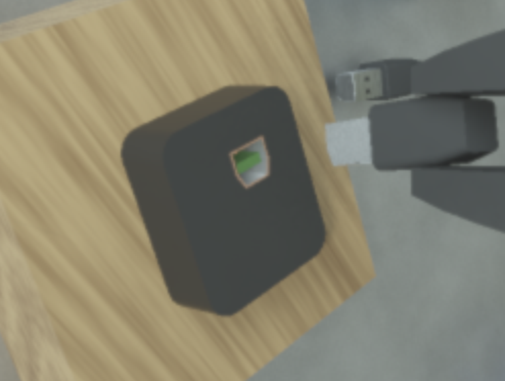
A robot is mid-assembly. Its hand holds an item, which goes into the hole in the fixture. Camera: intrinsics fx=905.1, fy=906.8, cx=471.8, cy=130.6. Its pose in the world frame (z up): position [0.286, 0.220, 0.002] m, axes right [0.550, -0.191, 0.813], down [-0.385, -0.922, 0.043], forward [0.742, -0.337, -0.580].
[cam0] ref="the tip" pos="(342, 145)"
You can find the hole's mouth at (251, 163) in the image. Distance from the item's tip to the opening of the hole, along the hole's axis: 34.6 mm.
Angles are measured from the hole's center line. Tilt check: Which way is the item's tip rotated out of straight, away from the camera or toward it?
The tip is rotated 4° away from the camera.
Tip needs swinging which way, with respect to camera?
Toward the camera.
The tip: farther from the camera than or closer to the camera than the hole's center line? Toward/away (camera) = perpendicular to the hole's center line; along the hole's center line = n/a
Closer
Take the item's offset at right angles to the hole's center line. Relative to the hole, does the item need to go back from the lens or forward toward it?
Back from the lens, 10 mm.
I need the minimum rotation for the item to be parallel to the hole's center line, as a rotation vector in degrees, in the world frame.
[9, -1, 0]
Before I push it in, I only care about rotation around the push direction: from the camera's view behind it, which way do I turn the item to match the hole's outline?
Counterclockwise
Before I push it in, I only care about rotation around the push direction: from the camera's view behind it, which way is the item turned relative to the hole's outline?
Clockwise
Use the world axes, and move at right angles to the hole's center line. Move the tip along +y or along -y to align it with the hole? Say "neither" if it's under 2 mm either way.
-y
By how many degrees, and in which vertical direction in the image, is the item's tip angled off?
8° down
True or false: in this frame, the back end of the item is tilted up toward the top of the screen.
True
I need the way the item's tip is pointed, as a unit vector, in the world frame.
[-0.01, -0.16, -0.99]
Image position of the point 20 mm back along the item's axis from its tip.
(426, 133)
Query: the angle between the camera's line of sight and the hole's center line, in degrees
41
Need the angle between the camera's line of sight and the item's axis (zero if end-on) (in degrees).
43
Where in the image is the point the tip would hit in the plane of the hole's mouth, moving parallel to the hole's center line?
(216, 136)
